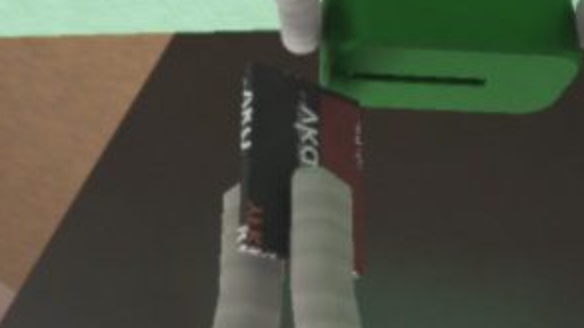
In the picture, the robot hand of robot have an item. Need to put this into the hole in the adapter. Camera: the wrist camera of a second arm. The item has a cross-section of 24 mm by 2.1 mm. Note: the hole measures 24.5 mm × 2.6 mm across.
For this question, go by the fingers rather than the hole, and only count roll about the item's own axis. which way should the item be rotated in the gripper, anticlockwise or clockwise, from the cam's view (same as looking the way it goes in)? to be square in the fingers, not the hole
clockwise
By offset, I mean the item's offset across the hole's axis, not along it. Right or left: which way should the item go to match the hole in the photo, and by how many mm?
Right, 20.0 mm
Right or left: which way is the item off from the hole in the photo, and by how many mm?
Left, 20.0 mm
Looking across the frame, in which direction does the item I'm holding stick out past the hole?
To the left.
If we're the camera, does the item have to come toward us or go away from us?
away from us
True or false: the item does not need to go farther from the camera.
False
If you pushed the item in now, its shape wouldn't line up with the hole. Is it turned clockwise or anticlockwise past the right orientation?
It's turned clockwise past it.
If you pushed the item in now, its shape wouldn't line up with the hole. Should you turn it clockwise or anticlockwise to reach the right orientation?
Turn it anticlockwise.
